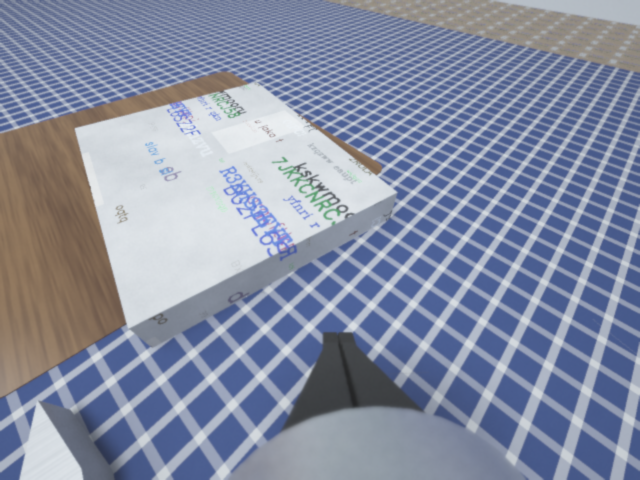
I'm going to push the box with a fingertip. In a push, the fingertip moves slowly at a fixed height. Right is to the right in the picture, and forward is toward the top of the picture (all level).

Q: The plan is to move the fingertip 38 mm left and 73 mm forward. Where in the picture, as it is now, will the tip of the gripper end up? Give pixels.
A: (275, 237)

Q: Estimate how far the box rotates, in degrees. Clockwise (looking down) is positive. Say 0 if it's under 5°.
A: 0

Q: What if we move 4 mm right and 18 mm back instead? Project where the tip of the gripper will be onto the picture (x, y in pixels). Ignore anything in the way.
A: (348, 389)

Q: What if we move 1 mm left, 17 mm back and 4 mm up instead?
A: (336, 384)

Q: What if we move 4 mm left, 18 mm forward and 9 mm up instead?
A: (329, 308)

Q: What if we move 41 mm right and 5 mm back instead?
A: (422, 360)

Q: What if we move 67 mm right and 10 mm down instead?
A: (463, 356)
